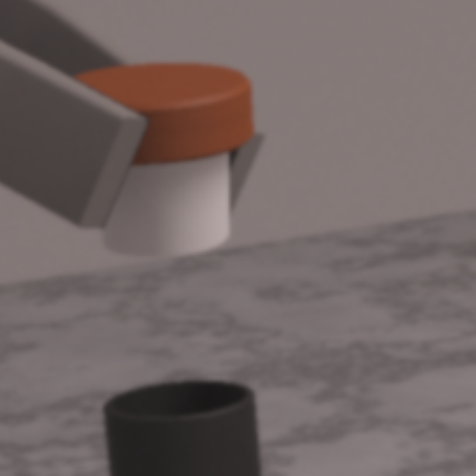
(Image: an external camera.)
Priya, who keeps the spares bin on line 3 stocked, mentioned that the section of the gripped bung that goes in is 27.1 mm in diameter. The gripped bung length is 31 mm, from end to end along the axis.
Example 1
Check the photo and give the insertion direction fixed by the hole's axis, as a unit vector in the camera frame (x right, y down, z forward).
[0.05, 0.97, 0.23]
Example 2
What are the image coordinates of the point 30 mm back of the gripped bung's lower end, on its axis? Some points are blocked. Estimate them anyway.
(153, 90)
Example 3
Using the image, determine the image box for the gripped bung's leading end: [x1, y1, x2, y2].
[102, 219, 227, 256]
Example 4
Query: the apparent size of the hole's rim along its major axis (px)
136 px
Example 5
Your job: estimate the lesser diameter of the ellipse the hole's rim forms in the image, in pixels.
33 px
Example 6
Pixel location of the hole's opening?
(179, 398)
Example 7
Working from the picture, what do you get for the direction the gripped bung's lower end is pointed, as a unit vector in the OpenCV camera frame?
[0.02, 0.94, 0.35]
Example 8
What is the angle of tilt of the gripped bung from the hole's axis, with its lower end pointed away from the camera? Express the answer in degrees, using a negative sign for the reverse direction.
+7.1
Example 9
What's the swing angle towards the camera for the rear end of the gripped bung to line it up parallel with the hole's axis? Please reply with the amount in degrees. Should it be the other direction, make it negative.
-7.1
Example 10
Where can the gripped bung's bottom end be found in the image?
(165, 237)
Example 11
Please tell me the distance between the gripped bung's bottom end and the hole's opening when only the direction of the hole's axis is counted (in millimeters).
33 mm
